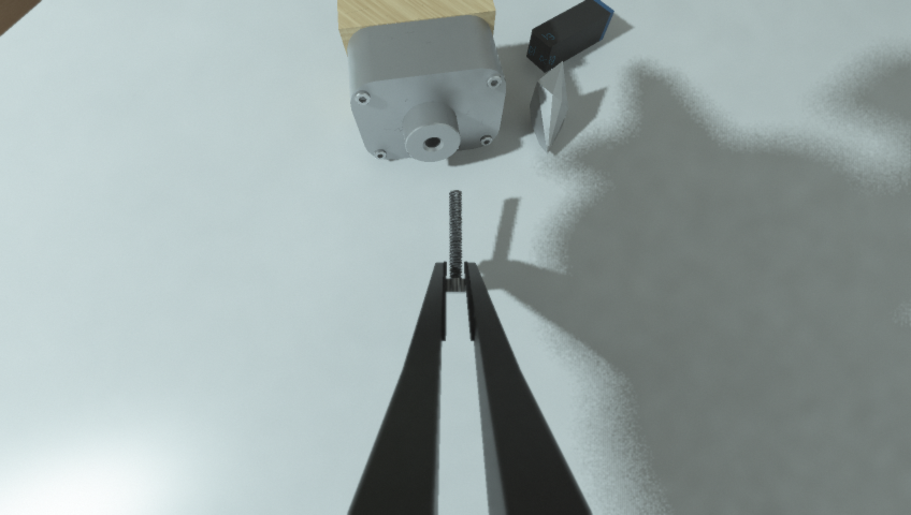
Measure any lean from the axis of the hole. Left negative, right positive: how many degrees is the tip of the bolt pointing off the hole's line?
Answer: 9.4°

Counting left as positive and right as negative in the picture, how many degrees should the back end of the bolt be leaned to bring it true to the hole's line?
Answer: -9.4°

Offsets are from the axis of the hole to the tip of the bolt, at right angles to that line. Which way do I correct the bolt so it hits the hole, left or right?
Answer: left

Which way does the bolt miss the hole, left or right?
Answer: right

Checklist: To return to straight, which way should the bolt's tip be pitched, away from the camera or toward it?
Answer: The tip should be pitched 12.2° away from the camera.

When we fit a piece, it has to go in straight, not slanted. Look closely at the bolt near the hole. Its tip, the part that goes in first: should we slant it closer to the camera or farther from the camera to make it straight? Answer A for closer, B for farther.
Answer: B

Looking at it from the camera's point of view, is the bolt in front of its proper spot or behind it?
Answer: front

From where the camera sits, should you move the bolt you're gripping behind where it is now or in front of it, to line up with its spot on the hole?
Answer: Behind
